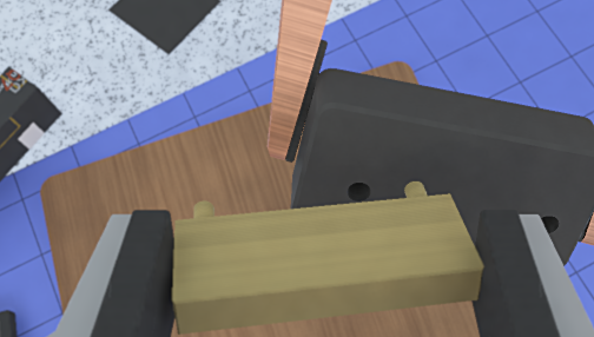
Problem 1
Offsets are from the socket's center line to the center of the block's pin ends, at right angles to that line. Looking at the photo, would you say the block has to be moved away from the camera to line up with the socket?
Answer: Yes
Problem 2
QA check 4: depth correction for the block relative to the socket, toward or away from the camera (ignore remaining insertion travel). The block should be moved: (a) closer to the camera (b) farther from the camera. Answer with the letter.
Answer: b
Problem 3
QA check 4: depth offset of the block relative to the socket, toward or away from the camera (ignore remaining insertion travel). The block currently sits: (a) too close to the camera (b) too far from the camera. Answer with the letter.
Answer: a
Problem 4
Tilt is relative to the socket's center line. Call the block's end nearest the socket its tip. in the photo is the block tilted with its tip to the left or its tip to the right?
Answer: left
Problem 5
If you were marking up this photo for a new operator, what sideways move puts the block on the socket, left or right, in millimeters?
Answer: Right, 30.0 mm
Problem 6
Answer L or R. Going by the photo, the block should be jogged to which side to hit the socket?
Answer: R
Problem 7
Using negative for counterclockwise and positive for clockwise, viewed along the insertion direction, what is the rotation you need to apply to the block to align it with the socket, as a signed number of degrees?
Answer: +13°
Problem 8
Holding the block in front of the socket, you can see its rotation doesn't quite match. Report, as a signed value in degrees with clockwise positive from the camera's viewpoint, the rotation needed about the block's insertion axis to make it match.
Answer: +13 degrees
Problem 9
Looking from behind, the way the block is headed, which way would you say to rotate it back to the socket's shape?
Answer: Clockwise.
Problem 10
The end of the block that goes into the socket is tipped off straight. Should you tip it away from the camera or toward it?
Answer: away
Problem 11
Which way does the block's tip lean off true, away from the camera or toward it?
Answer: Toward
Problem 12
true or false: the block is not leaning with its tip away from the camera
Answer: true
